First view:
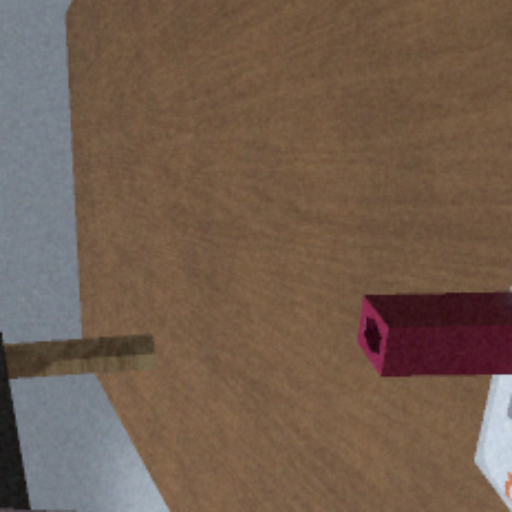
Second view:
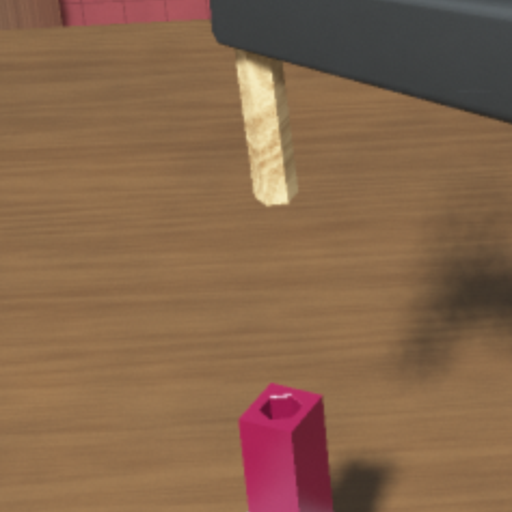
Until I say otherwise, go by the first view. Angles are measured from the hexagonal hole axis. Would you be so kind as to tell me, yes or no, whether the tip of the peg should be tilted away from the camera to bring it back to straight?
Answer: Yes
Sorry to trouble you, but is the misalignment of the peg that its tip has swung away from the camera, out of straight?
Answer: No
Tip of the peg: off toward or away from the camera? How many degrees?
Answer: Toward, 2°
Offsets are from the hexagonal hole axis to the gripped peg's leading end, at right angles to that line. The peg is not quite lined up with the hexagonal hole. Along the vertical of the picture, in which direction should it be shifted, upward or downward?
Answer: Upward
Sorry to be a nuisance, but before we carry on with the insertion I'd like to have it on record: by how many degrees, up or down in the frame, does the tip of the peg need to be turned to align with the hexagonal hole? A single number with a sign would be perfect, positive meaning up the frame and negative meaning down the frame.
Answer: -3°
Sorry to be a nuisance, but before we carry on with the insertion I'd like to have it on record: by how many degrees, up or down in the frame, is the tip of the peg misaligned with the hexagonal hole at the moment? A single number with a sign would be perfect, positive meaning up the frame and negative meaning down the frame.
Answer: +3°
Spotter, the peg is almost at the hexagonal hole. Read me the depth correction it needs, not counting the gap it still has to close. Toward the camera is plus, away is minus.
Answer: -3 mm
